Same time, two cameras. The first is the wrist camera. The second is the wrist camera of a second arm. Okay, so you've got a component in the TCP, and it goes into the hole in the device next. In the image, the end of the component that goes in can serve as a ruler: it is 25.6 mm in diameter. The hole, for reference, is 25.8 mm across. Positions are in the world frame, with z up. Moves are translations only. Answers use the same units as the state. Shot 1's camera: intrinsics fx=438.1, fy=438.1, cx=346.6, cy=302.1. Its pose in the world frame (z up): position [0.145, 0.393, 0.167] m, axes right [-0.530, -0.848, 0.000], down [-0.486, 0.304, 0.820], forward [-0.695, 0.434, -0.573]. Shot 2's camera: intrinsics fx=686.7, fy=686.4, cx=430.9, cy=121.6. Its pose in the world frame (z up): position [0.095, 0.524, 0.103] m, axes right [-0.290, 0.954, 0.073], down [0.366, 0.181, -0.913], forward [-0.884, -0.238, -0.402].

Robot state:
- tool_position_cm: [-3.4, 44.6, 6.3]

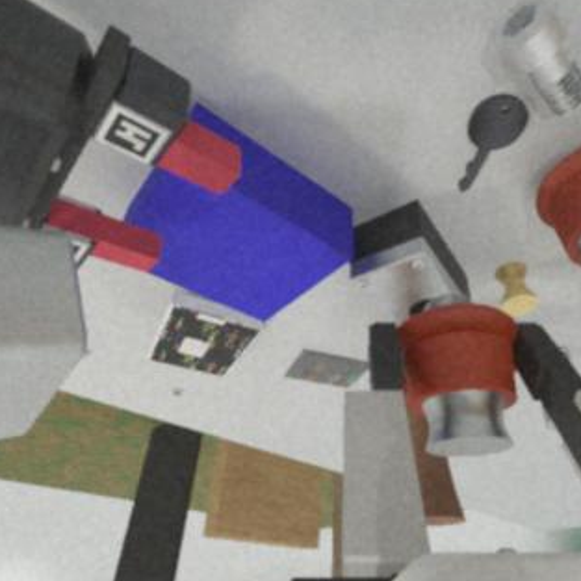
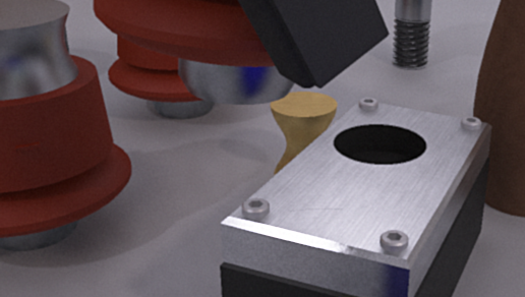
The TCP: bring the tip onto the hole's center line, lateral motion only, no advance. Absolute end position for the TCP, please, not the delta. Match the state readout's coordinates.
[-6.9, 46.8, 6.3]

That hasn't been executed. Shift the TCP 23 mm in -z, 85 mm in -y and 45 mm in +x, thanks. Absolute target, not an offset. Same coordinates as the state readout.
[1.1, 36.1, 4.0]
